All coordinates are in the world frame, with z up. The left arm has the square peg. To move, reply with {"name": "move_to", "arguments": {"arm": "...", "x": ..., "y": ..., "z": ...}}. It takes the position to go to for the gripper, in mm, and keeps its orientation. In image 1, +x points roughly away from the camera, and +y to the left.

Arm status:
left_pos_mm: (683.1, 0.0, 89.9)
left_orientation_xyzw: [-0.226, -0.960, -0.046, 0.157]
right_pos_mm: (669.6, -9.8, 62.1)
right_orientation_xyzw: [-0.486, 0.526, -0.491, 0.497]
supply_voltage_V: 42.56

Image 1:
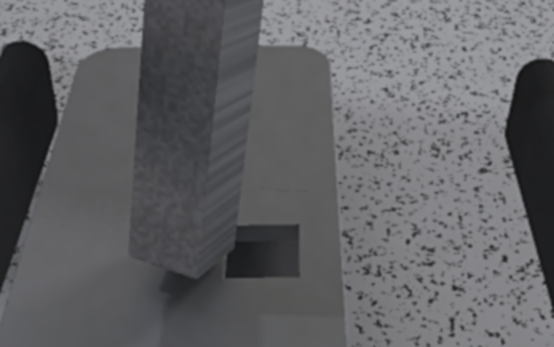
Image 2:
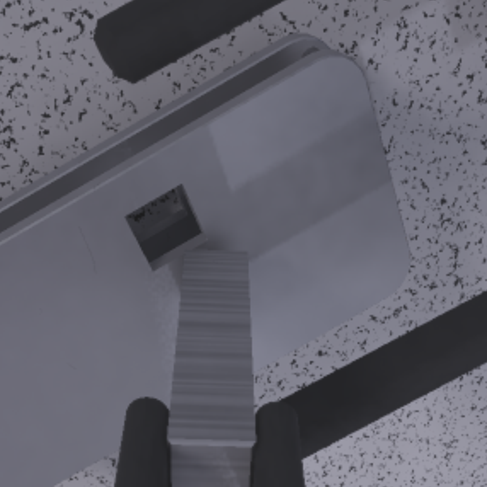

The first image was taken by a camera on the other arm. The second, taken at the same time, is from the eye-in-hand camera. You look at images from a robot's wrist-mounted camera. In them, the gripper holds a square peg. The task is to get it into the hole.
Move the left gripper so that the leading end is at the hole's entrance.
{"name": "move_to", "arguments": {"arm": "left", "x": 687.3, "y": -14.0, "z": 86.1}}
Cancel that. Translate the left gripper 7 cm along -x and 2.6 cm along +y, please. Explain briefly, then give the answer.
Now at (683.1, 0.0, 89.9)
Move by (-70.0, 26.0, 0.0)
x: 683.1 - 70.0 = 613.1
y: 0.0 + 26.0 = 26.0
z: 89.9 + 0.0 = 89.9
Answer: {"name": "move_to", "arguments": {"arm": "left", "x": 613.1, "y": 26.0, "z": 89.9}}
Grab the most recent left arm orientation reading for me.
[-0.226, -0.960, -0.046, 0.157]
